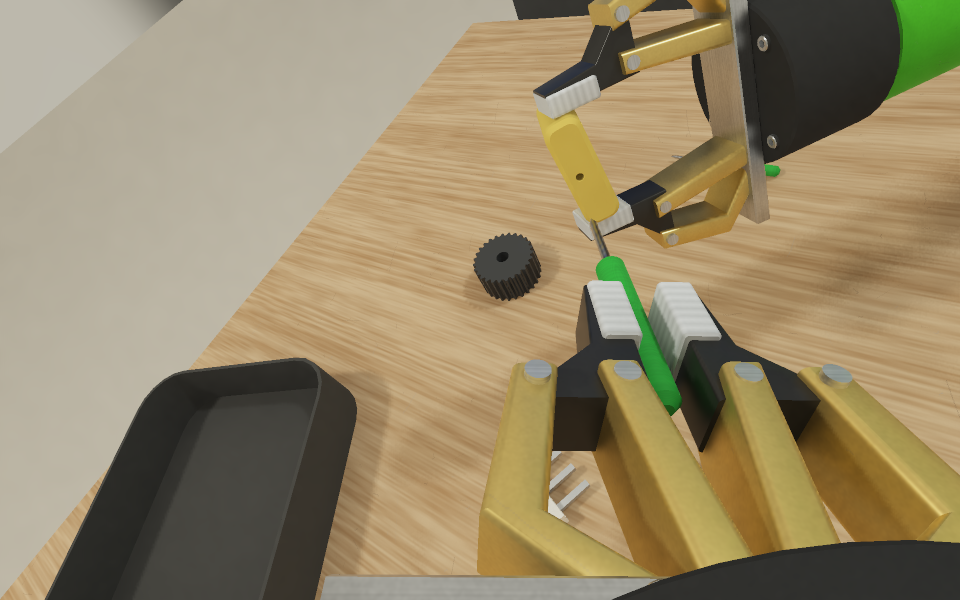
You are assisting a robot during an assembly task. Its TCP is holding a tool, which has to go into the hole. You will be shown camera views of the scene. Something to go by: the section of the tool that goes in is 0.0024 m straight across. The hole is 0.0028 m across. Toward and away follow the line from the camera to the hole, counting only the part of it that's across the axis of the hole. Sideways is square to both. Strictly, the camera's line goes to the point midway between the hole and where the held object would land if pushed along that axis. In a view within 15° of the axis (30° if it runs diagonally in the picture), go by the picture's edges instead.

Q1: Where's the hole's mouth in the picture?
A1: (580, 177)
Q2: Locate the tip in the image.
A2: (591, 218)
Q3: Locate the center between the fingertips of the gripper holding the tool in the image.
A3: (632, 311)
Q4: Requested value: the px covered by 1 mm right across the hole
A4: 2.9
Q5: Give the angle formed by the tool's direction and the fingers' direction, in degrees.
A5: 0 degrees
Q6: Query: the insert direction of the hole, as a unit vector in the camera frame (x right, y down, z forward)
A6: [-0.01, -0.59, 0.81]
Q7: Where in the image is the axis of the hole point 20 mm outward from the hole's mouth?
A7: (590, 201)
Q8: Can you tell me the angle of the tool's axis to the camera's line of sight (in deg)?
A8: 30 degrees
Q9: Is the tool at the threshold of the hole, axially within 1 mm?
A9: no
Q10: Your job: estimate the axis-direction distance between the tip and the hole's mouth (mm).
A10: 29 mm
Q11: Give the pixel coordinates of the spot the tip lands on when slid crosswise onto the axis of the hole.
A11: (595, 215)
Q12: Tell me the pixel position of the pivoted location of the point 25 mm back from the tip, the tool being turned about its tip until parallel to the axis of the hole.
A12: (607, 261)
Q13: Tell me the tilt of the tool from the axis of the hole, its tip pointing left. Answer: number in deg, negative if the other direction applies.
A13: 0
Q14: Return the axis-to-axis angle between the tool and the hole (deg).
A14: 0 degrees
